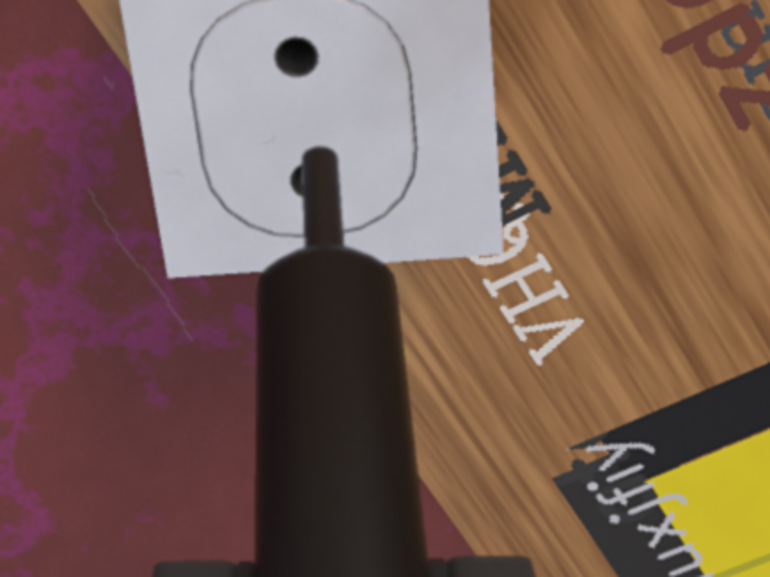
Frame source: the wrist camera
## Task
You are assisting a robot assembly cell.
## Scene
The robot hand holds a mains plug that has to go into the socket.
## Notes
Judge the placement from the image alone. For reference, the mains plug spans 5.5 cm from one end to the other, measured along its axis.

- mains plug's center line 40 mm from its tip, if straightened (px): (324, 457)
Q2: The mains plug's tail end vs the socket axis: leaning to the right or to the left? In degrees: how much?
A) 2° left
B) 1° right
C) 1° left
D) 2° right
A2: D
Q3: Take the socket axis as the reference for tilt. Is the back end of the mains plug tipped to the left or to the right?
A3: right
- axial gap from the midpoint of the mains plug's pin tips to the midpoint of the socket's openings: 16.0 mm
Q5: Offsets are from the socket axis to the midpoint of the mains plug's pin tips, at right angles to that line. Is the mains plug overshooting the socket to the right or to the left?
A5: right
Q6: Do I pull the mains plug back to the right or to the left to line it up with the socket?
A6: left
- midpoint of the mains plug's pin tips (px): (321, 209)
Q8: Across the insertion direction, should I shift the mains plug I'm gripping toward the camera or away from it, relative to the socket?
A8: I should shift it toward the camera.
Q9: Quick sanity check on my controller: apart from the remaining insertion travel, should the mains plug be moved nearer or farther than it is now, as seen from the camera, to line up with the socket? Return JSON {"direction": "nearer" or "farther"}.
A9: {"direction": "nearer"}
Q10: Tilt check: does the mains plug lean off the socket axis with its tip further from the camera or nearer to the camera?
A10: nearer
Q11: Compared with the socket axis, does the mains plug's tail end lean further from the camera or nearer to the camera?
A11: further
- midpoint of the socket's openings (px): (304, 120)
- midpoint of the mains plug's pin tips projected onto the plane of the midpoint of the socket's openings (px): (320, 144)
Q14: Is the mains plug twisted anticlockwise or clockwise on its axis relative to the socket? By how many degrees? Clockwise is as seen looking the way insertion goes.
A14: clockwise, 4°
